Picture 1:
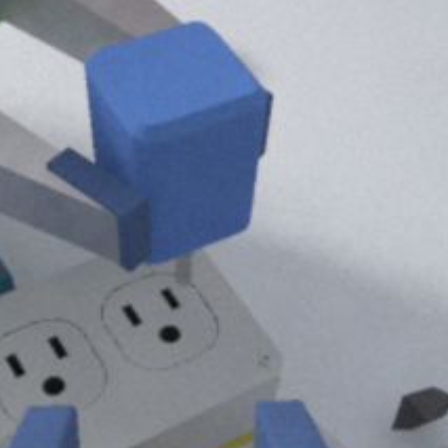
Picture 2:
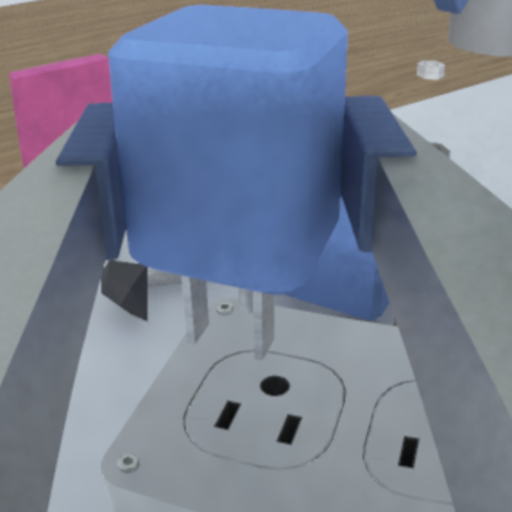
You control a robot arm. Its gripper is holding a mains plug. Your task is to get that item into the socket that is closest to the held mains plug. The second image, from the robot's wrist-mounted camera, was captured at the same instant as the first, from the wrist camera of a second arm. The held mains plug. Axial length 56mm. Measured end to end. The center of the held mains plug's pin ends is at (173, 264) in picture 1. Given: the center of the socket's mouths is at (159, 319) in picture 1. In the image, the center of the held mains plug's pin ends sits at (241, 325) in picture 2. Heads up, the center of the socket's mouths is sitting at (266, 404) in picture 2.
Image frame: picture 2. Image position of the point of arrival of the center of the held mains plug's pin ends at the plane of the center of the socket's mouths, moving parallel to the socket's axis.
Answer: (244, 401)
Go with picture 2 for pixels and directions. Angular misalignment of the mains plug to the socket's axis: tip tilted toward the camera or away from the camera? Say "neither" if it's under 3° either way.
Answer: neither
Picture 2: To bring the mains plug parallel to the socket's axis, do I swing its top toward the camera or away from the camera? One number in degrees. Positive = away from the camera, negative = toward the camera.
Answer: 0
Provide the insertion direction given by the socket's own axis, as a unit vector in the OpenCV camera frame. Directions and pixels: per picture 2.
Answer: [0.00, 0.91, 0.40]
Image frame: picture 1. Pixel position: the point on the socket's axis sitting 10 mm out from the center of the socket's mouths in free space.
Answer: (159, 297)
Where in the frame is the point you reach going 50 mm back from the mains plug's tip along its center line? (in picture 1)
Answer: (175, 96)
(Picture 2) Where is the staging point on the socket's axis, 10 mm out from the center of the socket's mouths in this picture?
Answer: (265, 369)
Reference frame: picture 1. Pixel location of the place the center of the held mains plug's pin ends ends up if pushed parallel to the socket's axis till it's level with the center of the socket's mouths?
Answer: (173, 312)
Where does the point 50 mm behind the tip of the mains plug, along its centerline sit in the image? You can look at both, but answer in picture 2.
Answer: (234, 61)
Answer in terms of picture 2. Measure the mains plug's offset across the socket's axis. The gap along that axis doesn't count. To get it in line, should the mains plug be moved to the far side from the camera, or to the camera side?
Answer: To the camera side, 1.2 mm.
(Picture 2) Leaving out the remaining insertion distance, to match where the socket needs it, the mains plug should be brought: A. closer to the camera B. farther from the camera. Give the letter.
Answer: A
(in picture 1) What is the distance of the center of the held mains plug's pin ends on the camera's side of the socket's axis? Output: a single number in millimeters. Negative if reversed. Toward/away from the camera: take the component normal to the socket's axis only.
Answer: -2.6
